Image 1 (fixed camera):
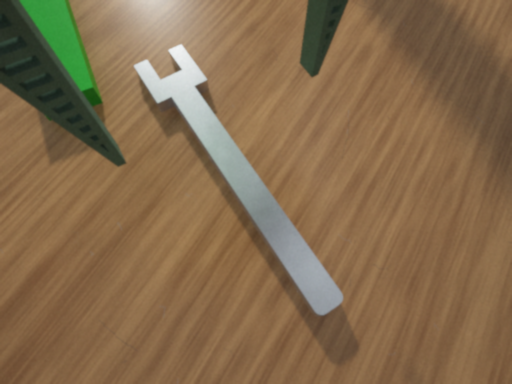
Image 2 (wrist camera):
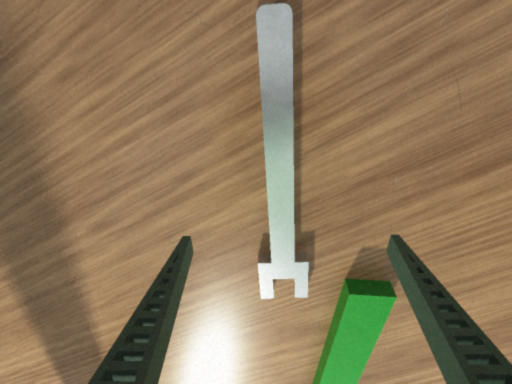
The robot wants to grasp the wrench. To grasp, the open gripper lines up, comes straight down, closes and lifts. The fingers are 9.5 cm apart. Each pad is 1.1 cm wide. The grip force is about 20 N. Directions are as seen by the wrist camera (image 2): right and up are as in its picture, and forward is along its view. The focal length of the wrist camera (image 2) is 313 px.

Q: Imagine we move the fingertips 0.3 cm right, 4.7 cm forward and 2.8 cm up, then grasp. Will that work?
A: Yes

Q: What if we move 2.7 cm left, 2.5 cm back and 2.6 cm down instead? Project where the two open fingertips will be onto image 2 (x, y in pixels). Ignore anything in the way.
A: (113, 318) and (346, 319)

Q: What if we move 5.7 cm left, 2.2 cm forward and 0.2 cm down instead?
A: (98, 241) and (267, 240)

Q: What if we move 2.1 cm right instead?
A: (234, 244) and (431, 243)

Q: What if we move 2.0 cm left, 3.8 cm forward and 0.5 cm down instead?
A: (172, 242) and (328, 241)
